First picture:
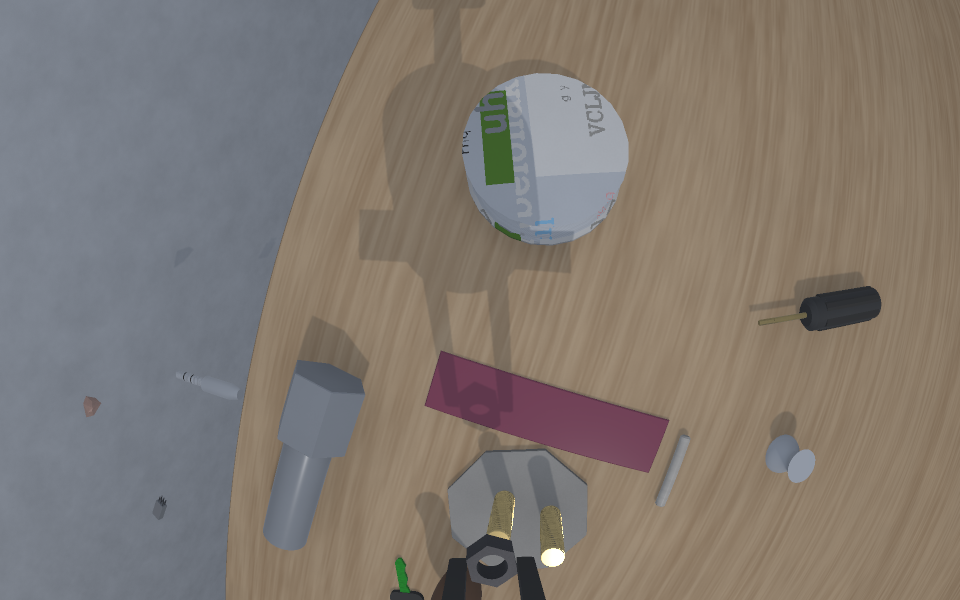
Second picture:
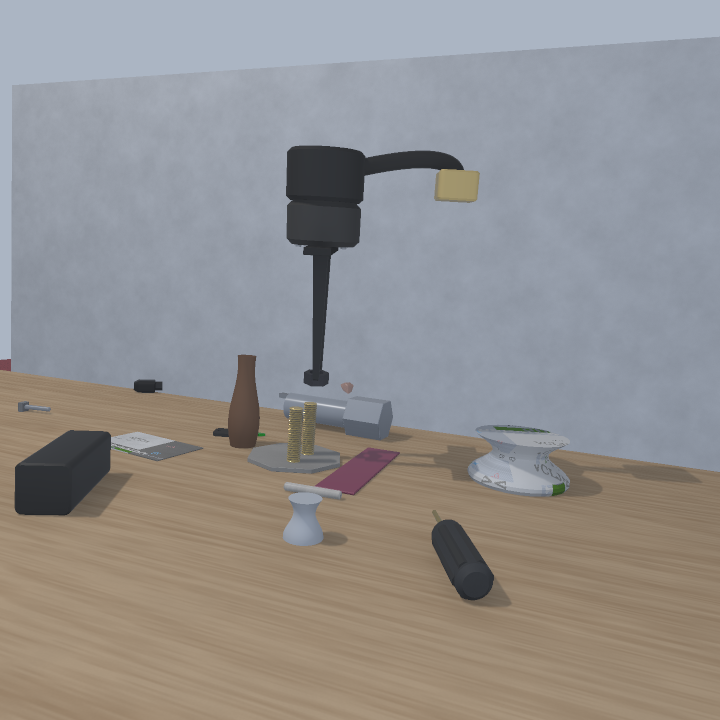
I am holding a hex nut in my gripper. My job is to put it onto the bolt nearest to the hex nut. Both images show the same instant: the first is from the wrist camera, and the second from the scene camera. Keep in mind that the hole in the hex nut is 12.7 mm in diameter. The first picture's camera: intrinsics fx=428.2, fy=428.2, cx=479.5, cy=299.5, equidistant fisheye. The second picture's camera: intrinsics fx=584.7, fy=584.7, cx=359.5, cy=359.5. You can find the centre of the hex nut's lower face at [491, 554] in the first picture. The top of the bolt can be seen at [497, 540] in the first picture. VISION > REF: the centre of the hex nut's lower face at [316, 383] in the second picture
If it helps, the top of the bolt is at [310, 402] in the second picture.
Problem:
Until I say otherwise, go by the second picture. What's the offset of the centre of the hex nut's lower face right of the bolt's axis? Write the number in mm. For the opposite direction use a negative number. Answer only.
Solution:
3.8

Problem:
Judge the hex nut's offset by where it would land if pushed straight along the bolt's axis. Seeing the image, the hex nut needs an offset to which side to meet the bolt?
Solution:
The left

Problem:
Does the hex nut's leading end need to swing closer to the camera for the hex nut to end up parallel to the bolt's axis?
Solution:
yes

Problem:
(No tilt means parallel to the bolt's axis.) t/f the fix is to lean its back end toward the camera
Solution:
false
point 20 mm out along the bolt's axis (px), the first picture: [493, 564]
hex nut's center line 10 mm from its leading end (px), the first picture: [492, 567]
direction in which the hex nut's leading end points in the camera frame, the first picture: [-0.01, 0.02, 1.00]
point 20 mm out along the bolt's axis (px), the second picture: [311, 380]
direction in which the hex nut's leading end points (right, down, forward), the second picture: [-0.08, 0.97, 0.24]
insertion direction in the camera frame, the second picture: [-0.07, 0.99, 0.11]
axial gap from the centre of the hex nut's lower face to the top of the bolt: 17.6 mm
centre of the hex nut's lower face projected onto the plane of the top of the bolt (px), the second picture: [314, 403]
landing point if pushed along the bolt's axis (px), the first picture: [495, 534]

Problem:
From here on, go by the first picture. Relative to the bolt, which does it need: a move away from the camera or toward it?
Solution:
away

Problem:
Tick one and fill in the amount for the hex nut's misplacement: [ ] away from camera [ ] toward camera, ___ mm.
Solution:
Toward camera, 3.5 mm
